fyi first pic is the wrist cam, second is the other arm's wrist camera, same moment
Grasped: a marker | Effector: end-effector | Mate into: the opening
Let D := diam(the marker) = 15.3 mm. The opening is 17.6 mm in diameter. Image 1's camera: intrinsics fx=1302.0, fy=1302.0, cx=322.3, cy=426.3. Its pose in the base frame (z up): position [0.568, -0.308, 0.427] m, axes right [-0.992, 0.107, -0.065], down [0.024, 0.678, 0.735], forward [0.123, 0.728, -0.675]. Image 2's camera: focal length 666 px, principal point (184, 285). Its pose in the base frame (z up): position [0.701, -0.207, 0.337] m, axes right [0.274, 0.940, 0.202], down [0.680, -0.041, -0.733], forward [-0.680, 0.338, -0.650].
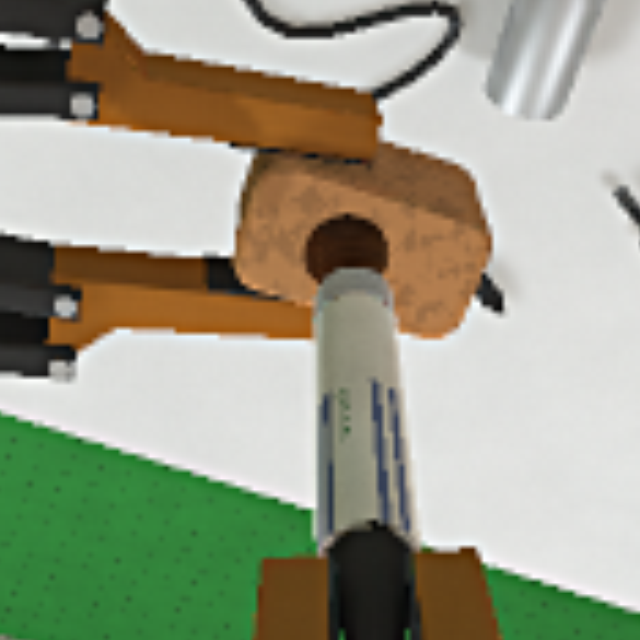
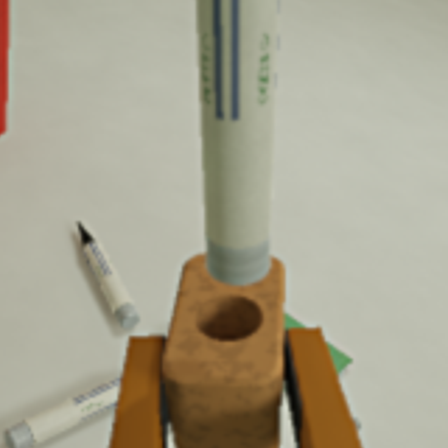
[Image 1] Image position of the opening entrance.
(346, 254)

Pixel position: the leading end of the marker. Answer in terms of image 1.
(353, 300)

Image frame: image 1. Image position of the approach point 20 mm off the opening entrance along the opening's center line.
(349, 298)

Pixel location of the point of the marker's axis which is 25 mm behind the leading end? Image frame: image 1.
(357, 365)

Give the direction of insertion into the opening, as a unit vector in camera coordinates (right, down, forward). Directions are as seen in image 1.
[-0.02, -0.53, 0.85]

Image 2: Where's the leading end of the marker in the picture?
(237, 268)

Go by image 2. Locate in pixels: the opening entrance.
(228, 317)

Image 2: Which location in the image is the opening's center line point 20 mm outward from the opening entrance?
(225, 254)

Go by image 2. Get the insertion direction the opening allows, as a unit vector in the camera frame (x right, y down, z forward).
[0.08, 0.77, 0.64]

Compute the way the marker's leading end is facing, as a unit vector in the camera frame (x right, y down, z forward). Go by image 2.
[0.05, 0.76, 0.64]

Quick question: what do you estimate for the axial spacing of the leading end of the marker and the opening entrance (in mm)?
14 mm

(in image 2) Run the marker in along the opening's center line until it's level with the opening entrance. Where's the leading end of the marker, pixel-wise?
(239, 312)

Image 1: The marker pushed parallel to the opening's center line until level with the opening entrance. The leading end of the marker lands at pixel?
(351, 268)

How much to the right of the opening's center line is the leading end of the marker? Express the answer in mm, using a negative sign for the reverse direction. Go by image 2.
3

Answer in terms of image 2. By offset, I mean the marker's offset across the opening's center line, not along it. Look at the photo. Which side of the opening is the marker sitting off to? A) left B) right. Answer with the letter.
B
